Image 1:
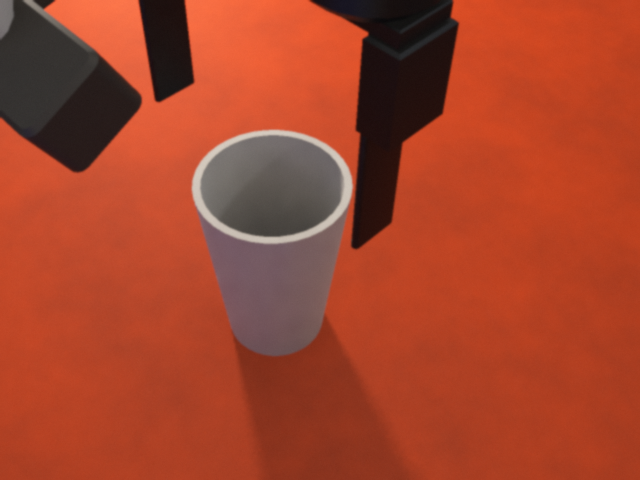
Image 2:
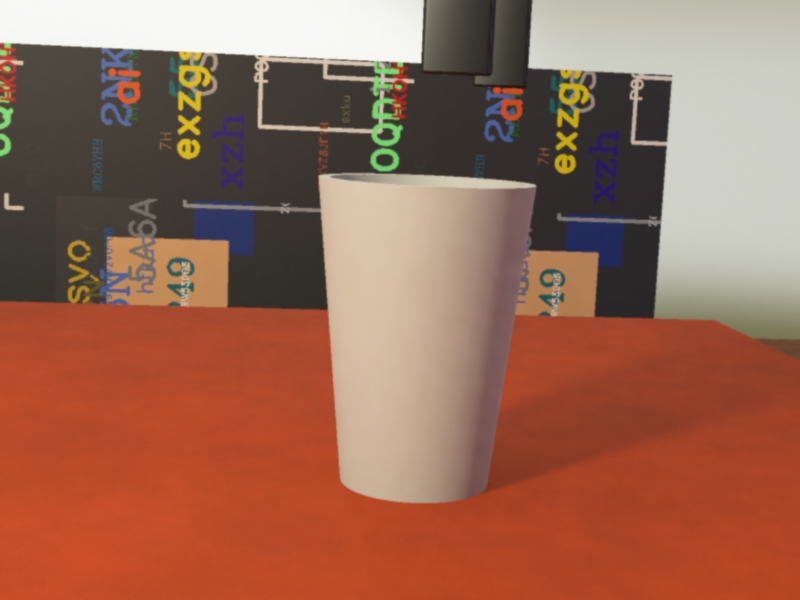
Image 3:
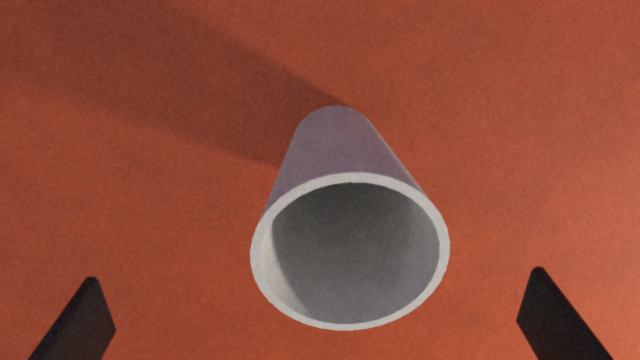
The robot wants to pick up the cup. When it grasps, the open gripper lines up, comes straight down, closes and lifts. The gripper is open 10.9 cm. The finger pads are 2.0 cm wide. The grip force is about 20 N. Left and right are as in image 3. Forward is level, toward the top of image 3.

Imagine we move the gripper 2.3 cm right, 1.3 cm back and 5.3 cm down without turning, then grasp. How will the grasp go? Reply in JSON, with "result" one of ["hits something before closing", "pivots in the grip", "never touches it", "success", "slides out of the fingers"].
{"result": "success"}

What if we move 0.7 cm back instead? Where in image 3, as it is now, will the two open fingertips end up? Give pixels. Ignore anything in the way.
(116, 323) and (515, 314)

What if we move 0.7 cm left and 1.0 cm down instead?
(98, 277) and (479, 269)

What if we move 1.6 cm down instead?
(133, 264) and (497, 256)

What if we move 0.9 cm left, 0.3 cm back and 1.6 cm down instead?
(106, 272) and (466, 264)
